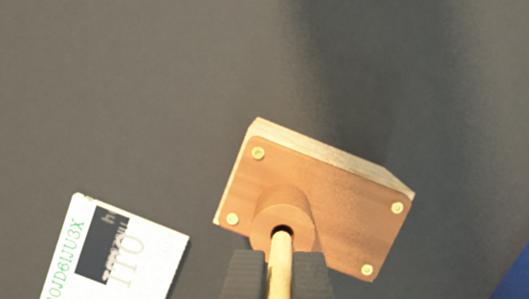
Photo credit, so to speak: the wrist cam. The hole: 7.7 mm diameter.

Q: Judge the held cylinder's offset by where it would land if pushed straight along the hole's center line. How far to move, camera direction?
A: 1 mm toward the camera.
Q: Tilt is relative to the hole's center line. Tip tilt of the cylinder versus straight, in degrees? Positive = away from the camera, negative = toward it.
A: +4°
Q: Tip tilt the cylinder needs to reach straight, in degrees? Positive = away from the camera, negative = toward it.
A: -4°
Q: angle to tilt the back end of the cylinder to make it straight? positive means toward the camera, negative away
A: -4°
